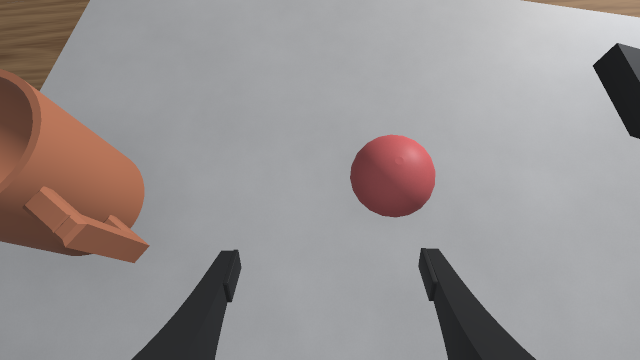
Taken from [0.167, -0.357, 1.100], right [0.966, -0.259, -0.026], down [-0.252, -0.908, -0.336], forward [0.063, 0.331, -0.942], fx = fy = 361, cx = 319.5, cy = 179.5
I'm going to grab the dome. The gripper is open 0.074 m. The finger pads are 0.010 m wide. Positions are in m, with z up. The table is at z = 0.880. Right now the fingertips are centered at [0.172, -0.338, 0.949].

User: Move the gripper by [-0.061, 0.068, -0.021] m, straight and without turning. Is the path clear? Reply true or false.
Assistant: false

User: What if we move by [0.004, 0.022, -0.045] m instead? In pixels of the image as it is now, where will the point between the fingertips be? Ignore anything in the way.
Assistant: [326, 226]

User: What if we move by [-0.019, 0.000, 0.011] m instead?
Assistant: [280, 267]

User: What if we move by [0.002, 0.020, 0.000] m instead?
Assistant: [322, 210]

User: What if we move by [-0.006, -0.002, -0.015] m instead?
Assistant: [317, 270]
